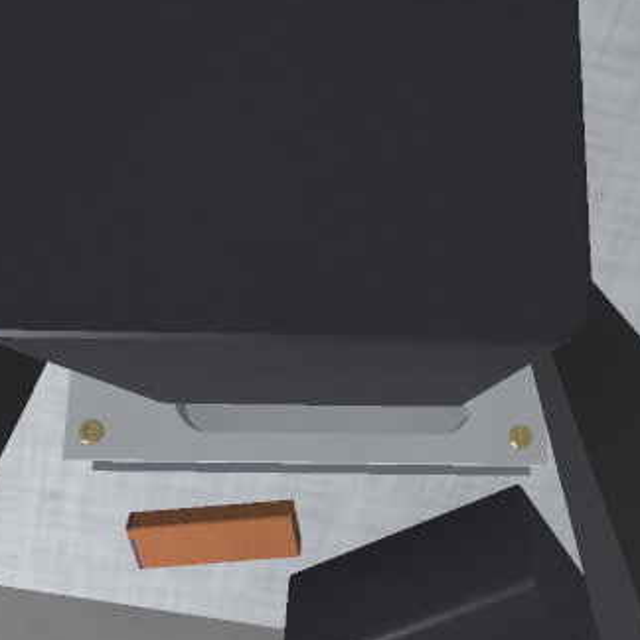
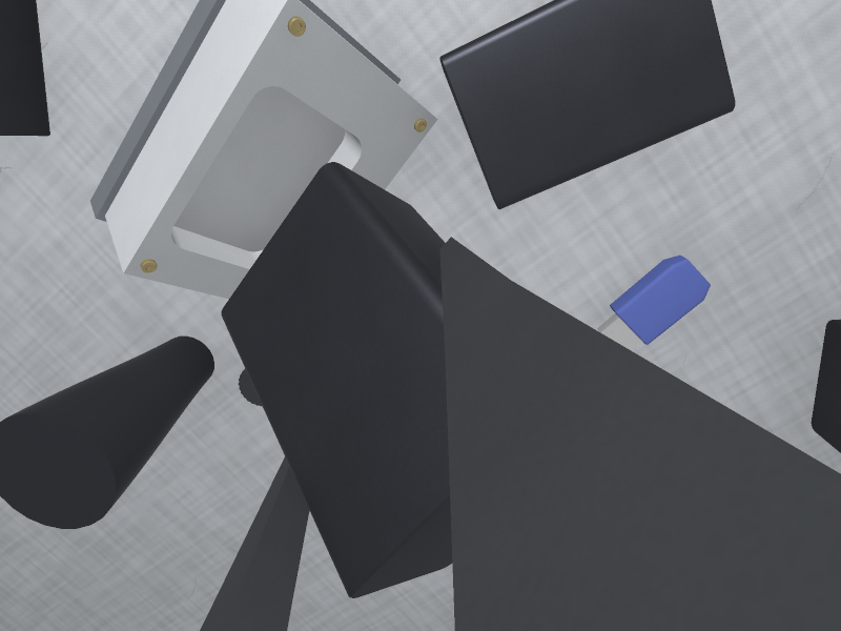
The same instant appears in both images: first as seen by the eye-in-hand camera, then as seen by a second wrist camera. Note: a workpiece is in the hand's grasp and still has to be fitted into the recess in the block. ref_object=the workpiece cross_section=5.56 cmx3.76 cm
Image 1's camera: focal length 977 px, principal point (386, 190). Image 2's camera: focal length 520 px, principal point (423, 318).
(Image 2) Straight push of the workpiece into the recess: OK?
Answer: Yes. It's lined up and straight, so guide it straight in.

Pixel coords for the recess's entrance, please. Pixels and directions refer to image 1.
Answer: (326, 326)

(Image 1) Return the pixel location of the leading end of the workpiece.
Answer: (313, 293)

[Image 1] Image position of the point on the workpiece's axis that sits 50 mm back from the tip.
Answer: (298, 222)

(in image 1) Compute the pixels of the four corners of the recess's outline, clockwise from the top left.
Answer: (186, 223), (471, 228), (474, 435), (172, 431)

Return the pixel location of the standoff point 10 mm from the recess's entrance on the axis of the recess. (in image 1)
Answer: (325, 319)

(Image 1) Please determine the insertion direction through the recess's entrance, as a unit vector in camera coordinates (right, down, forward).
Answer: [-0.03, 0.28, 0.96]

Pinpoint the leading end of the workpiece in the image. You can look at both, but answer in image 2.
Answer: (320, 260)

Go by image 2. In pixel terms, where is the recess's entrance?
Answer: (270, 191)

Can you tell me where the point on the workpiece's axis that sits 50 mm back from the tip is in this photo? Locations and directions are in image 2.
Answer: (404, 386)

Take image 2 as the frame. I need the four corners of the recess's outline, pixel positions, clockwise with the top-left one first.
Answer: (265, 76), (369, 145), (274, 276), (163, 242)

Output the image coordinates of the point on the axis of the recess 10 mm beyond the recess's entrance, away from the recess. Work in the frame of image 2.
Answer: (281, 208)

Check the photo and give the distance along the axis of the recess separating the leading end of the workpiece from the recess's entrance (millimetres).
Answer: 40 mm

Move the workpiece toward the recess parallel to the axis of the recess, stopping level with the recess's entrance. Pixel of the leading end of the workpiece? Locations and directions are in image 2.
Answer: (272, 188)

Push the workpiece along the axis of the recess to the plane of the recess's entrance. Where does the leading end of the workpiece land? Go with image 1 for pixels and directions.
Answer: (320, 326)
